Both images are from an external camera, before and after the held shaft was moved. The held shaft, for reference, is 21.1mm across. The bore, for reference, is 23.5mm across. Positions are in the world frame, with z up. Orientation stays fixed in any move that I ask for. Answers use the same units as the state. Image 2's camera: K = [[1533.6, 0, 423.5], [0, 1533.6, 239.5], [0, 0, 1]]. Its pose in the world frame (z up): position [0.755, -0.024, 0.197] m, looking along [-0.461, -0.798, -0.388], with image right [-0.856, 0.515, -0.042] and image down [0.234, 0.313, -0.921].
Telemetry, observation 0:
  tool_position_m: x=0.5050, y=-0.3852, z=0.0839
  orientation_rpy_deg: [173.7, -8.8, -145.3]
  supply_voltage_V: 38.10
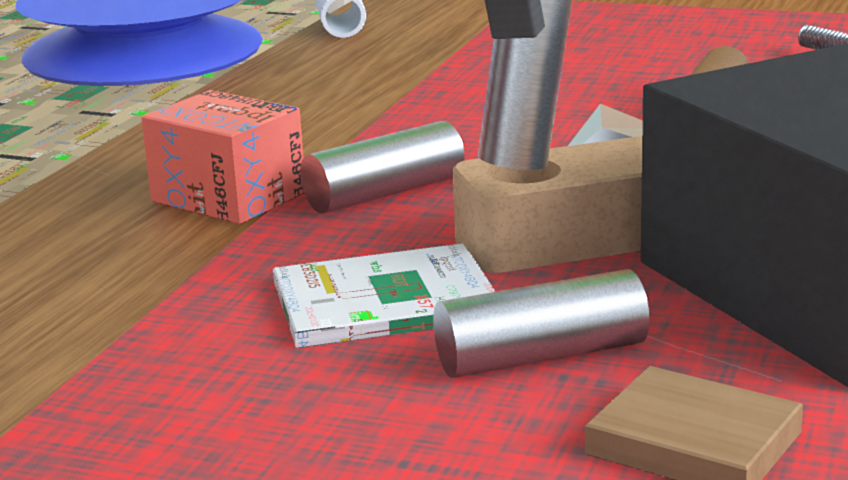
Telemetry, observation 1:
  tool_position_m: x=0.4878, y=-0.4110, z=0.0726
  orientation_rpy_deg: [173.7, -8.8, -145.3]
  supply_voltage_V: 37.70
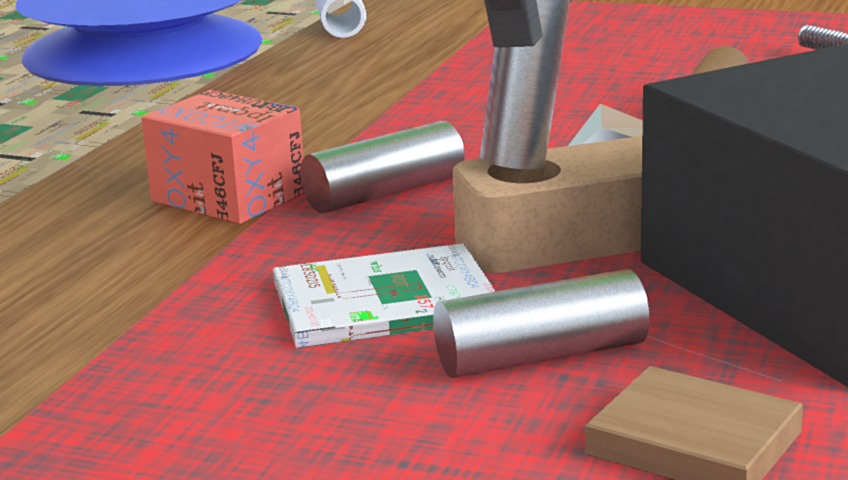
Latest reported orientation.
[173.7, -8.8, -145.3]
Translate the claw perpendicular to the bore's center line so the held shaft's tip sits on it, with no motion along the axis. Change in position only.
x=-0.0008, y=0.0053, z=0.0000
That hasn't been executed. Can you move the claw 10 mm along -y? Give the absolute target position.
x=0.4878, y=-0.4210, z=0.0726
